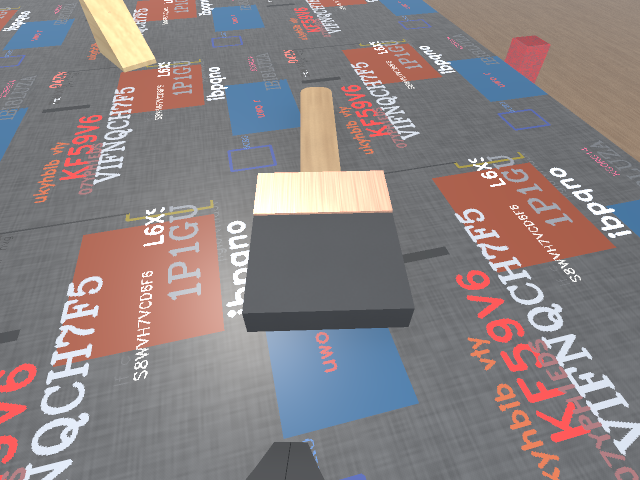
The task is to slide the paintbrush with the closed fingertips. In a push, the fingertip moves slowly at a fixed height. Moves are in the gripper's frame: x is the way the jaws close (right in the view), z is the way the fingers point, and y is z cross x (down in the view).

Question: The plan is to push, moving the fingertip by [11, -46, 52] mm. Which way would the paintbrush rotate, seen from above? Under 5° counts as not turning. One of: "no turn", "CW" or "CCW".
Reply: no turn

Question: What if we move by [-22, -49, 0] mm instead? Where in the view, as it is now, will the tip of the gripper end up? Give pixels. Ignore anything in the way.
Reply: [202, 266]
